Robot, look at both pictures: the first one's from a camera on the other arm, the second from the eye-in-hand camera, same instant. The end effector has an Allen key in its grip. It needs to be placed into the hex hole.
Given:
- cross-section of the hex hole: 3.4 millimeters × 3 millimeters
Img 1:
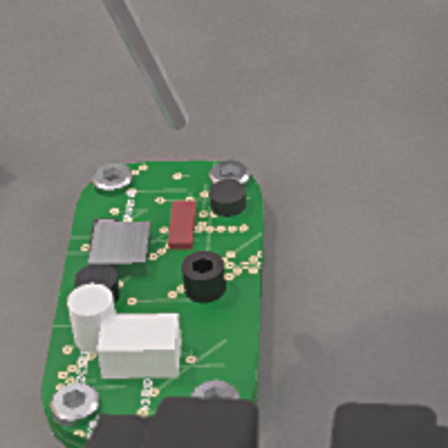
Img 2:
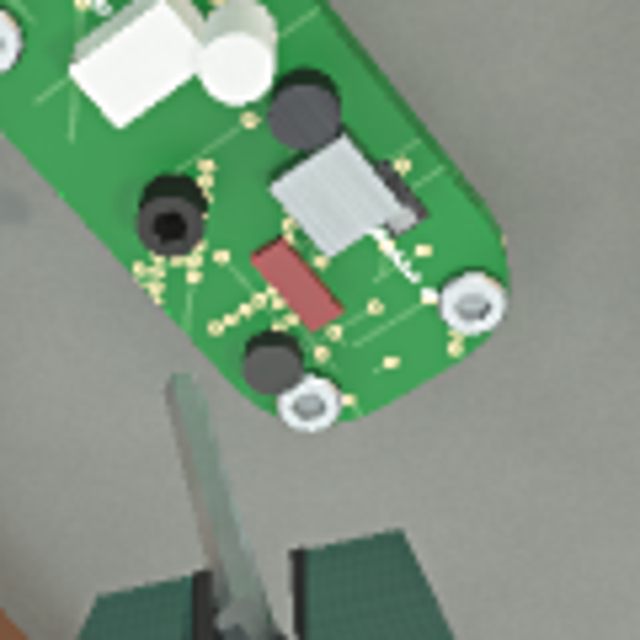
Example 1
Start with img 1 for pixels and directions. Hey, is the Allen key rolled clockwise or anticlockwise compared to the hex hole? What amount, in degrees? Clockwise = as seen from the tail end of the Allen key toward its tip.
Can't tell exactly from this view: probably between 20° clockwise and 15° anticlockwise. I'd look again from closer, or from another side.
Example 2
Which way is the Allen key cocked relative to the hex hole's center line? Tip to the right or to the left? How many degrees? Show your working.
Tip at [179, 123]
20 mm back along its center line: [123, 14]
If it were straight, that would be at [165, 1]
The difference has a component of 43.6 px to the left
At about 7.78 px/mm, that's 43.6 / 7.78 = 5.6 mm
Its tail end leans asin(5.6 / 20) = 16° that way, so its tip points to the right
Answer: Right, 16°
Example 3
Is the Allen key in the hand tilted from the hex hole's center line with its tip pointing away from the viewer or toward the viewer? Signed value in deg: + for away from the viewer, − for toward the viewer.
+2
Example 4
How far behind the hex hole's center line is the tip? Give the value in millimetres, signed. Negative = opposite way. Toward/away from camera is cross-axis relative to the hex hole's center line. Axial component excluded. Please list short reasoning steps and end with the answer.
Img 1: tip at [179, 123], hex hole at [202, 265]
Img 2: tip at [181, 388], hex hole at [170, 227]
Let g be the gap along the axis, d the offset away from img 1's camera, and s the offset to the right in img 1
s ≈ -1.0 mm
In img 1 it looks 19.9 mm out along the axis: 0.73 g + 0.69 d = 19.9
In img 2 it looks 3.0 mm across the axis (right is positive): 0.82 d - 0.58 s = 3.0
Solving: g = 24.5 mm, d = 3.0 mm
Answer: +3.0
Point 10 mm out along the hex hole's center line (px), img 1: [197, 214]
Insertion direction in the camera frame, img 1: [0.03, 0.77, 0.64]
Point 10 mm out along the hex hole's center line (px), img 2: [161, 282]
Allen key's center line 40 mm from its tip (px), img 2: [243, 606]
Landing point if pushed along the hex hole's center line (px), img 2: [200, 240]
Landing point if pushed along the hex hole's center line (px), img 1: [194, 252]
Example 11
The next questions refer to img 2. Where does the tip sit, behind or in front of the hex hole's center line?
Behind
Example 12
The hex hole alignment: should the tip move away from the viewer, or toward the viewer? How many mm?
Toward, 0.9 mm
